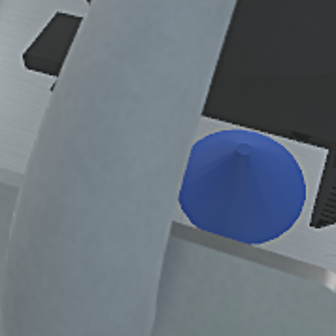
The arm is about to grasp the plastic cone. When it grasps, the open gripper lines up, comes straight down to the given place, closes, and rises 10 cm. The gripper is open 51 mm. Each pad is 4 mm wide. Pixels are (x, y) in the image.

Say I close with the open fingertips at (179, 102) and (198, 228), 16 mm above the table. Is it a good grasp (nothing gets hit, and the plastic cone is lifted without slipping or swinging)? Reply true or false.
false
